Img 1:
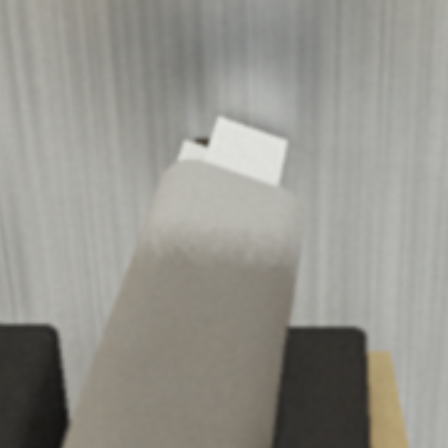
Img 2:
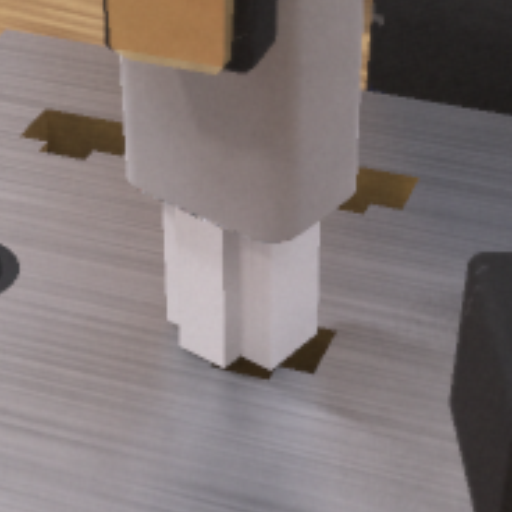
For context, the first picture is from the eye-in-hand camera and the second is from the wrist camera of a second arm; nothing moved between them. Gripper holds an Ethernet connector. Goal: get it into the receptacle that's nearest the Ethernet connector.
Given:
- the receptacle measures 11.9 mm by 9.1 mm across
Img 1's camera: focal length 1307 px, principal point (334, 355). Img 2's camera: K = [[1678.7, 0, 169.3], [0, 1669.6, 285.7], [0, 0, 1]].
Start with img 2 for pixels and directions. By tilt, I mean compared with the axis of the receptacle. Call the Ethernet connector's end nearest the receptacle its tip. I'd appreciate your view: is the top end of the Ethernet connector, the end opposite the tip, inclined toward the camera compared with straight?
Yes

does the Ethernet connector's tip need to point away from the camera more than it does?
no

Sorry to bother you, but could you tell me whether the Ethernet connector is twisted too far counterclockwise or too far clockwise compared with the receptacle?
Clockwise

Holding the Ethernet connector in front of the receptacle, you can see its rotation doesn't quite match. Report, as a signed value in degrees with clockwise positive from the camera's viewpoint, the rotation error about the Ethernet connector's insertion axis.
+19 degrees

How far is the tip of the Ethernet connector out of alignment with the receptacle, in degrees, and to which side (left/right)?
2 degrees, right

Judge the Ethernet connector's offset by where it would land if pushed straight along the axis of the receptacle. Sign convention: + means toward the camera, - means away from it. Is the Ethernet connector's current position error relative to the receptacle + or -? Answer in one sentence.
The error is -.

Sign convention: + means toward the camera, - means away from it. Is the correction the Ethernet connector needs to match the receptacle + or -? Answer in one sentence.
The correction is +.

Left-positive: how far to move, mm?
-1.7 mm

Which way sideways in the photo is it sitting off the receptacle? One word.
left

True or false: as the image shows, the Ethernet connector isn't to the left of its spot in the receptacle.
False
